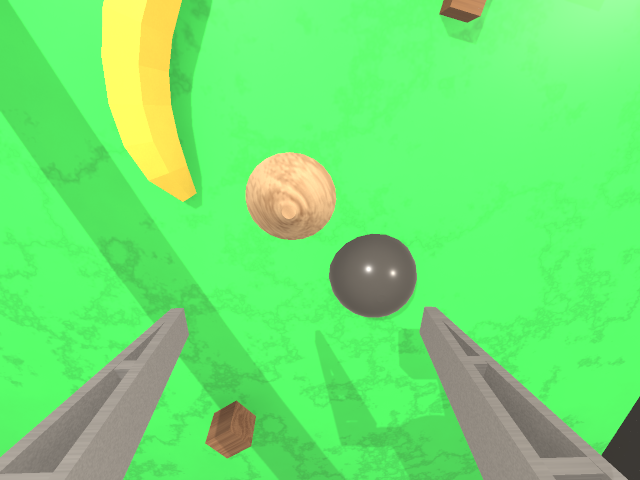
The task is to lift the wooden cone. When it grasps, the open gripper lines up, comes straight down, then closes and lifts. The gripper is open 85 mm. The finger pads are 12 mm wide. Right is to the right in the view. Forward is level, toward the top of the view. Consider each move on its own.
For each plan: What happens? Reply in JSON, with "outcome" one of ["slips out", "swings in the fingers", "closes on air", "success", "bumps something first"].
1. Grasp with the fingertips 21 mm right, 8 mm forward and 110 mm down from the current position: {"outcome": "bumps something first"}
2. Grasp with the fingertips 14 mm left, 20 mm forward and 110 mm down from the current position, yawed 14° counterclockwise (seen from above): {"outcome": "slips out"}
